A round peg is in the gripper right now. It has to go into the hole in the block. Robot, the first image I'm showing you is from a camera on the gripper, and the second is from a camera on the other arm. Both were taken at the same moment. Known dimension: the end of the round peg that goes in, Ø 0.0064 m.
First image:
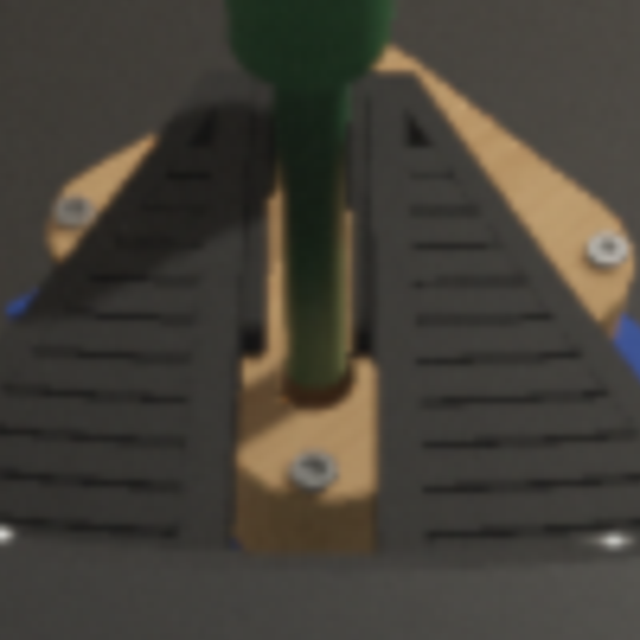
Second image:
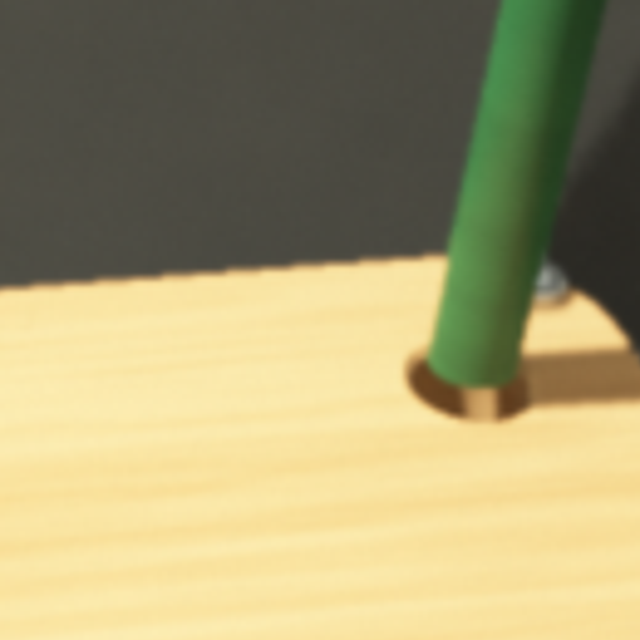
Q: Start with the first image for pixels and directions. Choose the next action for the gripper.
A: It's lined up and straight, so slide it straight in.
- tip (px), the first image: [314, 363]
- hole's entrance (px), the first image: [313, 376]
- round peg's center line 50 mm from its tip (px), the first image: [309, 53]
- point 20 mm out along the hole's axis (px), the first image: [311, 275]
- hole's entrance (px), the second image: [471, 380]
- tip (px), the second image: [472, 361]
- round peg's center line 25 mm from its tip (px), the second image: [544, 46]
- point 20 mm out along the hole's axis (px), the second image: [527, 137]
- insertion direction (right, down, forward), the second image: [-0.06, 0.73, 0.68]
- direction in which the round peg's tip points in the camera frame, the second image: [-0.06, 0.74, 0.67]
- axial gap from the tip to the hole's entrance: 2.0 mm
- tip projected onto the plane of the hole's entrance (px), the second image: [467, 383]
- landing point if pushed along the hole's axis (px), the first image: [315, 372]
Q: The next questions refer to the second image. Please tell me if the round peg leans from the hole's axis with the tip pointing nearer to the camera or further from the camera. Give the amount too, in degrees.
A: 0 deg
